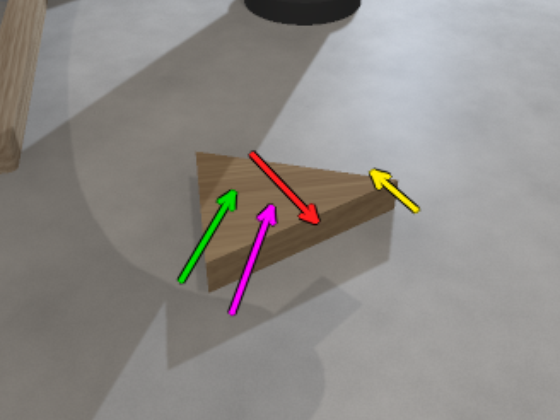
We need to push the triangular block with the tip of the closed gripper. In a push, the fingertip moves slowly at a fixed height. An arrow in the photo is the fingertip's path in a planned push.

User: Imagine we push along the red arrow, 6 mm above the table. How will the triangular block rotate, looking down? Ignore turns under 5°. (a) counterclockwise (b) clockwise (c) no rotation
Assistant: b
